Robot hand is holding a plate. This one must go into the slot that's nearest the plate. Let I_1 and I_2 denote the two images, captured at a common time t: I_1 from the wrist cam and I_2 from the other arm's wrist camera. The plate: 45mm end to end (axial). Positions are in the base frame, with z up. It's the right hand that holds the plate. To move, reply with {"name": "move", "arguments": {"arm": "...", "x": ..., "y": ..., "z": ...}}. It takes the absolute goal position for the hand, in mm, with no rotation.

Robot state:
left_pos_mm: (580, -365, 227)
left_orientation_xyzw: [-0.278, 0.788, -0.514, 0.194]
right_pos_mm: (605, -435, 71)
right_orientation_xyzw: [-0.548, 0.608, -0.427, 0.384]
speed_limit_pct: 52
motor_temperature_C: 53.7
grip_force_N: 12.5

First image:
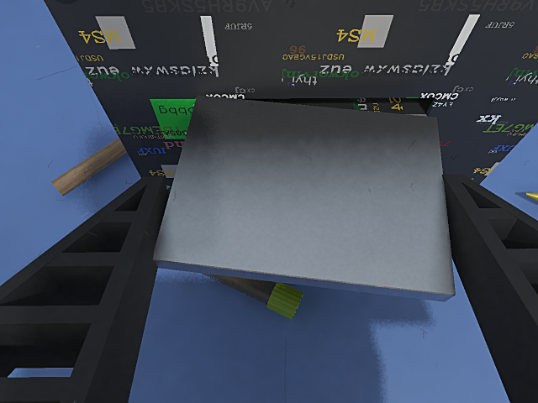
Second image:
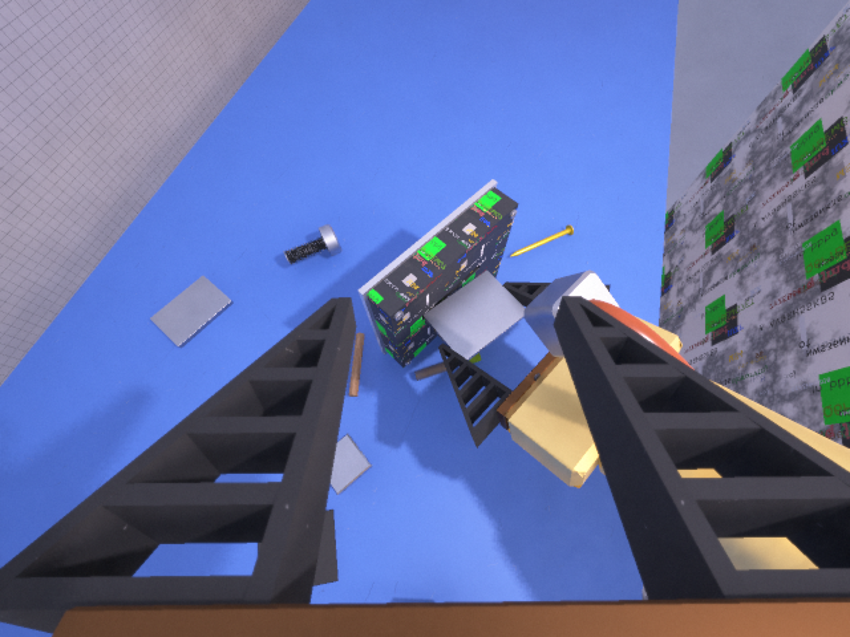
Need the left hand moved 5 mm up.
{"name": "move", "arguments": {"arm": "left", "x": 580, "y": -365, "z": 232}}
